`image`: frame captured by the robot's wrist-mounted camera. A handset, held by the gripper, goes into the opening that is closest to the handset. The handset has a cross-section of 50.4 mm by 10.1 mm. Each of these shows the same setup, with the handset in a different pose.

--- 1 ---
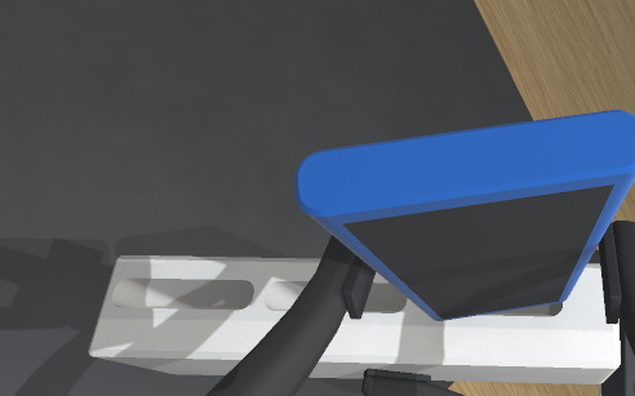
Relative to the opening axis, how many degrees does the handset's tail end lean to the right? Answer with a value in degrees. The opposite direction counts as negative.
1
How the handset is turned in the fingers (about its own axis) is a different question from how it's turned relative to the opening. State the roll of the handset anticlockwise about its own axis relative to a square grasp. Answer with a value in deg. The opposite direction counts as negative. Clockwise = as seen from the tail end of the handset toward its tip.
10
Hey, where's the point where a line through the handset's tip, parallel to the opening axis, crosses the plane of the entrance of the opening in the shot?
(499, 298)

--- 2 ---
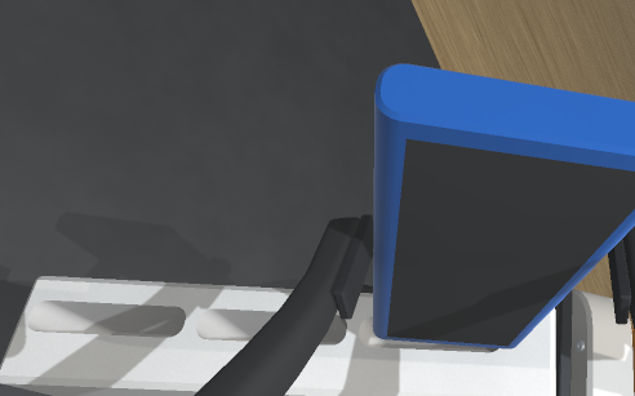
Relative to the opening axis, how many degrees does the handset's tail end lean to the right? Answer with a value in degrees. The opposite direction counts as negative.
7
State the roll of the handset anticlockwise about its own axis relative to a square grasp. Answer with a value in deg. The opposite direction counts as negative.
0
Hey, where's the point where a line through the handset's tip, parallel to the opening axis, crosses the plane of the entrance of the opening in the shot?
(448, 338)

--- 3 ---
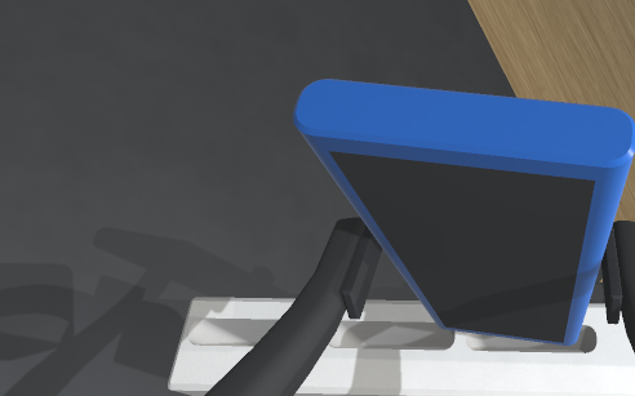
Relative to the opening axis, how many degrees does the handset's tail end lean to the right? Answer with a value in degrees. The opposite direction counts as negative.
0
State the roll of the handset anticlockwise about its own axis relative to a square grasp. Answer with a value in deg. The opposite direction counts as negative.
-7
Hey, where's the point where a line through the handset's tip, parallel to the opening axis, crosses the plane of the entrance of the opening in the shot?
(510, 341)

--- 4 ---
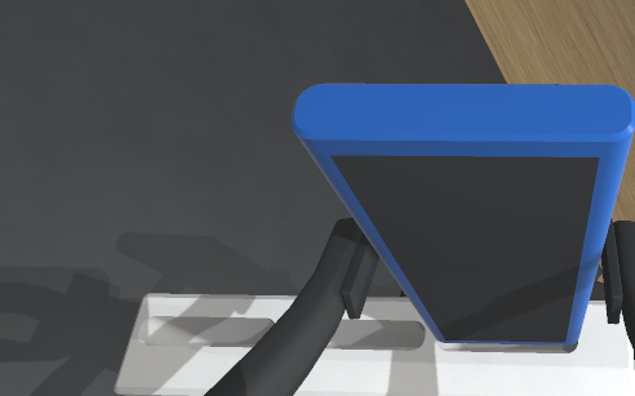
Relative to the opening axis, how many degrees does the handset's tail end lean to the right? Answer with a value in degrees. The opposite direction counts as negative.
0
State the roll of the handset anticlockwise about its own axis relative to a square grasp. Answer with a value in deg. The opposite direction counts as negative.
0
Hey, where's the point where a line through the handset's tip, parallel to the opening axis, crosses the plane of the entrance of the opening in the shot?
(508, 337)

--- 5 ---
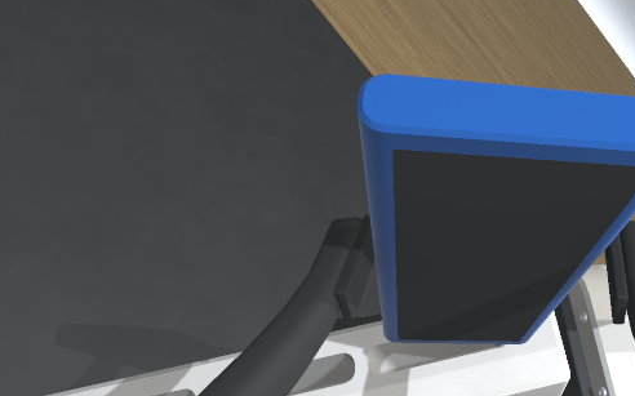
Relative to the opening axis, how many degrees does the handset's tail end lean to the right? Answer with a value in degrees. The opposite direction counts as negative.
10
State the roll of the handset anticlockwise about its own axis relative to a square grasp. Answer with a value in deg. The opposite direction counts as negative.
3
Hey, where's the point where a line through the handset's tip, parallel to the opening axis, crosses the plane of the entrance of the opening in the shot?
(462, 340)

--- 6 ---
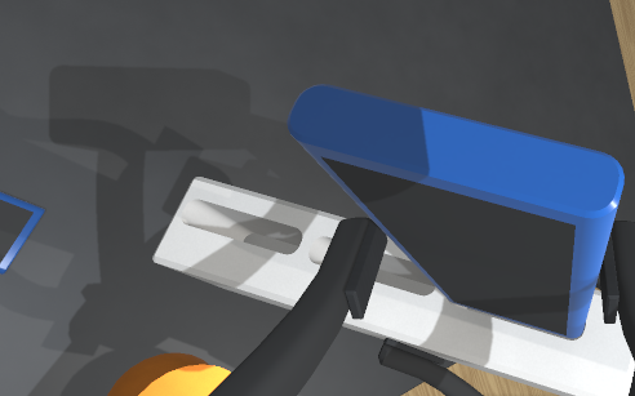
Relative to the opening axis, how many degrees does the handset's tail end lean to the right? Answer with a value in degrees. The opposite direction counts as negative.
0
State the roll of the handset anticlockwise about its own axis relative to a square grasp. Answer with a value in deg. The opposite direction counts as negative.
-16
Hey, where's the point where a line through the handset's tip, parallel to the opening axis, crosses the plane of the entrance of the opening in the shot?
(515, 308)

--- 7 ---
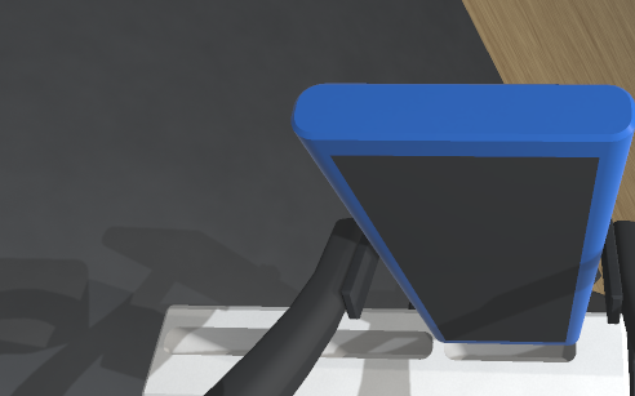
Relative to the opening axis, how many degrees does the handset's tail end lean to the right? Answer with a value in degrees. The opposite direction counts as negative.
0
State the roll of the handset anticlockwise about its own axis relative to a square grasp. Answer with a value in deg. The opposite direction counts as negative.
0
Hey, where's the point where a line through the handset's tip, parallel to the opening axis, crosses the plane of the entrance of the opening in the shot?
(510, 347)

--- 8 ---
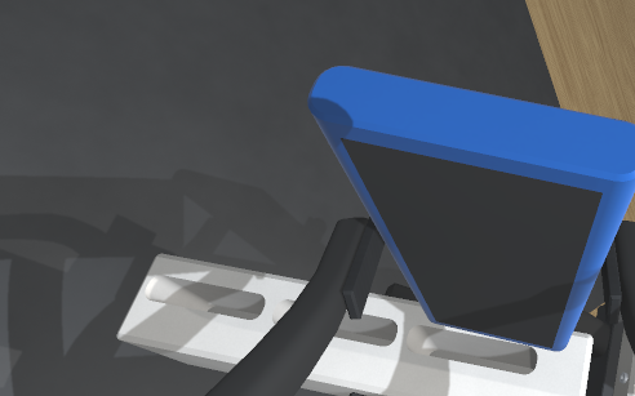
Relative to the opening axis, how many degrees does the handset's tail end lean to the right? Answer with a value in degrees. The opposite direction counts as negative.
2
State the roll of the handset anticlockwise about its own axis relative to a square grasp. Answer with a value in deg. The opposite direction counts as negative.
-11
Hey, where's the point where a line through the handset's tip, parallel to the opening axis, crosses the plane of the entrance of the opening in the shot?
(501, 340)
